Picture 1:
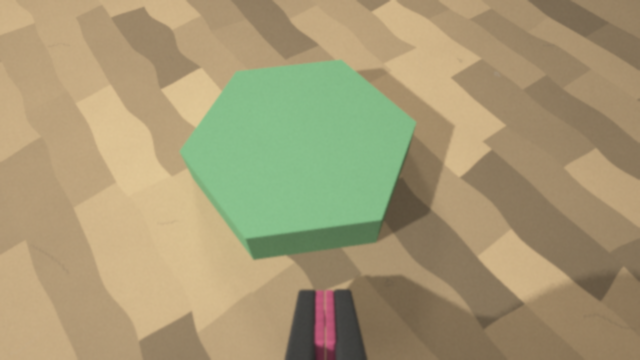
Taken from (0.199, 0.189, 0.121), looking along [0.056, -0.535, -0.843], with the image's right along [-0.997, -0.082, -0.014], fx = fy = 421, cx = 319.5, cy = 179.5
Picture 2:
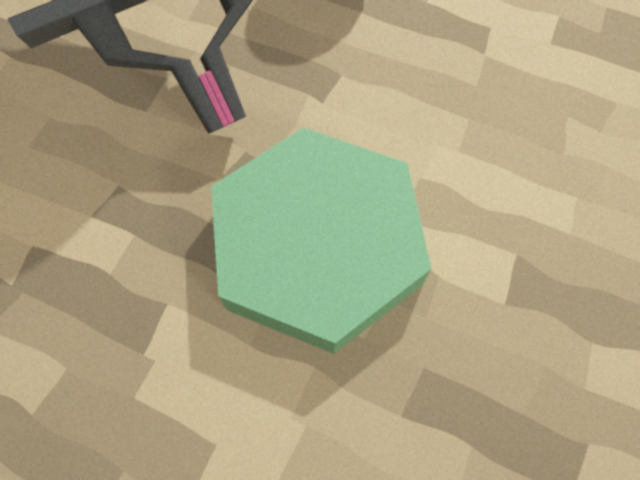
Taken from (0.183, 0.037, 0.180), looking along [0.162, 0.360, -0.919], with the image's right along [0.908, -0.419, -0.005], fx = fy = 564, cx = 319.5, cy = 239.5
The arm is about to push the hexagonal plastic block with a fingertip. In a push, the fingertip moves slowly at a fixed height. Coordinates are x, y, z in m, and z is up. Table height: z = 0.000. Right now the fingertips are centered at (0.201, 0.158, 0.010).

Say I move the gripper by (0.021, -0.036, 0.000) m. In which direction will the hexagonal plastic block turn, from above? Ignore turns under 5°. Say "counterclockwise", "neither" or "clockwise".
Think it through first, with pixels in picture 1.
The push goes from (325, 309) to (266, 187).
In picture 1, it goes mostly up.
The center of mass is at (301, 151). Projected to the push's height, it's at (300, 147).
The push's line passes left of the center of mass.
Pushing up, left of the center of mass, turns it clockwise.
Answer: clockwise
